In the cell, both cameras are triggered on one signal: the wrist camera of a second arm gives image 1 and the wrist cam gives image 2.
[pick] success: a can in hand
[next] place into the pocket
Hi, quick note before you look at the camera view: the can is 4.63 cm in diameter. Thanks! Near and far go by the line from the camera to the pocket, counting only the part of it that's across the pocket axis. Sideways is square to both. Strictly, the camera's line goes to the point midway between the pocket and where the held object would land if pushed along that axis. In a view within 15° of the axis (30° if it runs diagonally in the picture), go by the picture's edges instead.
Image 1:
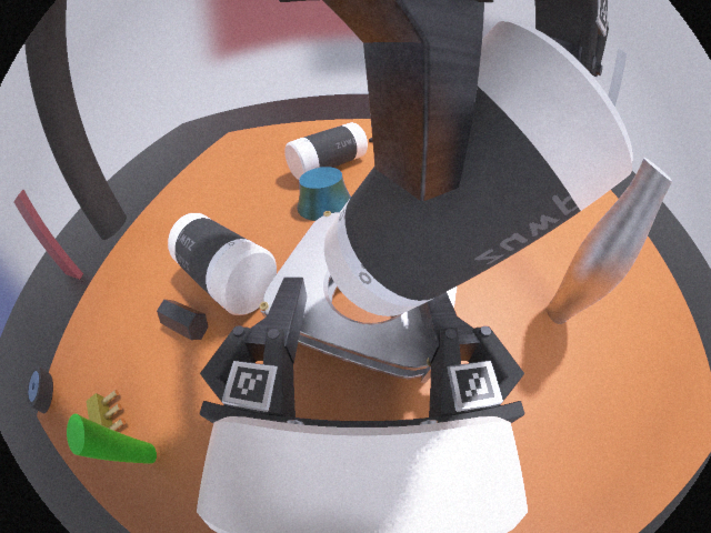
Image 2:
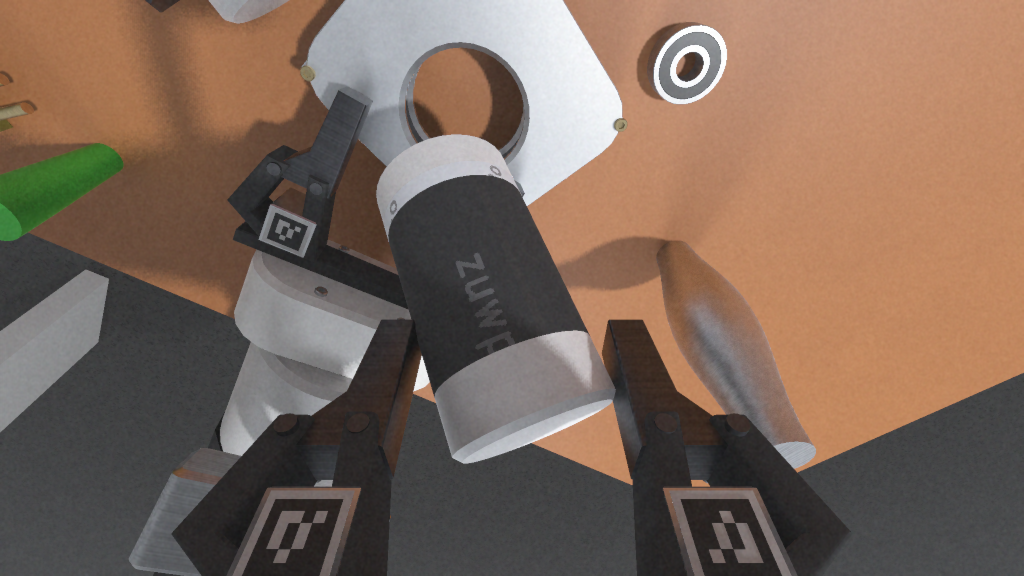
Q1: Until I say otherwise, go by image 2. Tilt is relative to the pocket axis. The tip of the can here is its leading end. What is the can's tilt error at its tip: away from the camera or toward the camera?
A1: The tip is off by 16° toward the camera.

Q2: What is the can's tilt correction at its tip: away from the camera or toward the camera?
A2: The tip needs 16° away from the camera.

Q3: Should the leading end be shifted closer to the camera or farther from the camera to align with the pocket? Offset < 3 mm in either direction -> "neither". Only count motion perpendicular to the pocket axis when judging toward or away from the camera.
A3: Closer

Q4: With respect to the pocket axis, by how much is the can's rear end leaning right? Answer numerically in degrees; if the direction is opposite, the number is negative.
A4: 29

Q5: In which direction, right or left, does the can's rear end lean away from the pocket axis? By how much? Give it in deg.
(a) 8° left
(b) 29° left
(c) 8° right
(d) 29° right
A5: d

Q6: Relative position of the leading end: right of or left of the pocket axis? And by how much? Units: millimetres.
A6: 1 mm left
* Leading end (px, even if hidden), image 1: (376, 261)
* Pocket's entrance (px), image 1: (370, 281)
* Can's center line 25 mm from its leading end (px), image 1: (415, 228)
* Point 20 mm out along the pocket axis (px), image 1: (370, 256)
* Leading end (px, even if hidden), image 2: (442, 184)
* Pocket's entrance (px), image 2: (464, 117)
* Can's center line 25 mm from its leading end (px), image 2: (464, 240)
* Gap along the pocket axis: 33 mm
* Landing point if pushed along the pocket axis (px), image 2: (452, 150)
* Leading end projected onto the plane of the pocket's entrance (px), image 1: (375, 304)

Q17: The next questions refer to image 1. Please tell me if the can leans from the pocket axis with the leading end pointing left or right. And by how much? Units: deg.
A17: 31° left

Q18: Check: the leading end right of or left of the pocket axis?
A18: Right

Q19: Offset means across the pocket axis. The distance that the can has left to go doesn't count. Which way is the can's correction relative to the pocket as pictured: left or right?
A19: Left
